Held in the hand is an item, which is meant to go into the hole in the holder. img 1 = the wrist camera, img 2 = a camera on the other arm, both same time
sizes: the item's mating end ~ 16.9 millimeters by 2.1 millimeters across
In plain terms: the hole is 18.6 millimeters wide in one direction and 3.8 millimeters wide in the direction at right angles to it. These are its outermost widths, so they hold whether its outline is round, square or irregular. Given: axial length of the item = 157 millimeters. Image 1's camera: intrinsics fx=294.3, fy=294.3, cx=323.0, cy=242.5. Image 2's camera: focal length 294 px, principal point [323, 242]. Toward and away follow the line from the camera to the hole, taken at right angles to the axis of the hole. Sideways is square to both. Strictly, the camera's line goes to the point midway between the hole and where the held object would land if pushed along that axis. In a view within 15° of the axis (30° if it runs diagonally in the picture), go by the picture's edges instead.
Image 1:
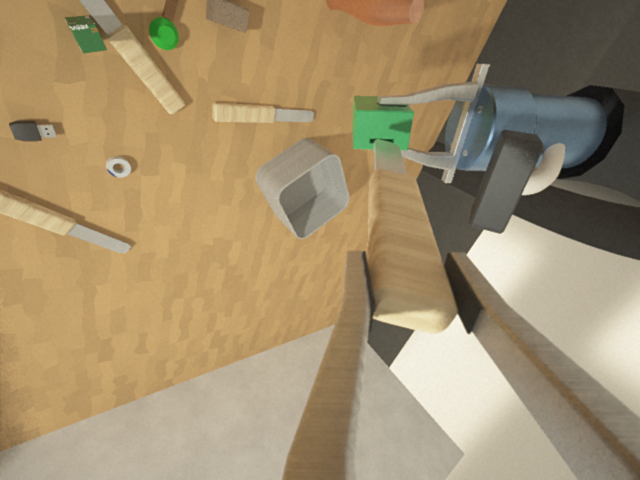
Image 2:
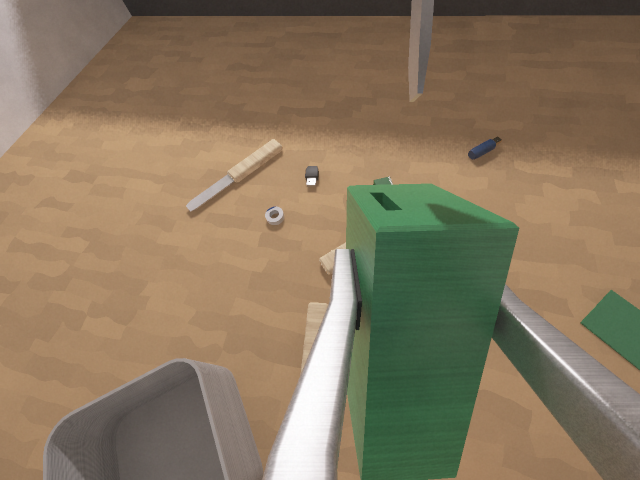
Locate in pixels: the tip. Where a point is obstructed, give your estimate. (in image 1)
[386, 142]

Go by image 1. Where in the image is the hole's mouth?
[381, 141]

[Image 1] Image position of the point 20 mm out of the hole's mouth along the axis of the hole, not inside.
[384, 148]

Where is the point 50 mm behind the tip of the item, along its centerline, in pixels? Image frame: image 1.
[390, 167]

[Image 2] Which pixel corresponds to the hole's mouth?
[384, 200]

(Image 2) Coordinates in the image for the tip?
[415, 97]

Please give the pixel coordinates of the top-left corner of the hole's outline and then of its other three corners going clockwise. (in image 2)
[369, 192], [382, 192], [402, 210], [386, 210]

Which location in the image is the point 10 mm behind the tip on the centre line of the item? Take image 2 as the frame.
[418, 46]

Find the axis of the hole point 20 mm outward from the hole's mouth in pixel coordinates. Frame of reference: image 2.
[389, 114]

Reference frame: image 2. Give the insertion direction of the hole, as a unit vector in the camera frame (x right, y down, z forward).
[0.01, 0.93, 0.38]

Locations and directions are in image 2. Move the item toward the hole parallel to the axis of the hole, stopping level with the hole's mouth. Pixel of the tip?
[405, 199]

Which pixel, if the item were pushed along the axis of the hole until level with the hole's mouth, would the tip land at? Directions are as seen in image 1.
[382, 133]

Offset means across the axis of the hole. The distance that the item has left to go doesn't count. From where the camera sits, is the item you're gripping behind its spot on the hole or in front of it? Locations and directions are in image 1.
In front

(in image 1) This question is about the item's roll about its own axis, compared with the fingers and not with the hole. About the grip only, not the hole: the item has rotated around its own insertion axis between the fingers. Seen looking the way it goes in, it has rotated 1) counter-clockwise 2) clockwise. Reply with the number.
2

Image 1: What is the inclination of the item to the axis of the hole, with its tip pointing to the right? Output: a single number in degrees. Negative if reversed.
4

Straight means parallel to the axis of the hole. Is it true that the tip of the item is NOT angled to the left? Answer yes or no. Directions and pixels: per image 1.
yes

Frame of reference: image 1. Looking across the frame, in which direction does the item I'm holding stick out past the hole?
To the right.

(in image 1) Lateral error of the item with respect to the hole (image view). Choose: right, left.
Right

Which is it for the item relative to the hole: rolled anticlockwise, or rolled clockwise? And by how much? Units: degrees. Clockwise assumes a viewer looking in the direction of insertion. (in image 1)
clockwise, 12°

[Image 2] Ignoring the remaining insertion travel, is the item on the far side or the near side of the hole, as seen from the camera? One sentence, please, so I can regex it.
It is on the far side.

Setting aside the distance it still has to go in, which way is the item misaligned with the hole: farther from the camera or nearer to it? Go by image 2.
Farther
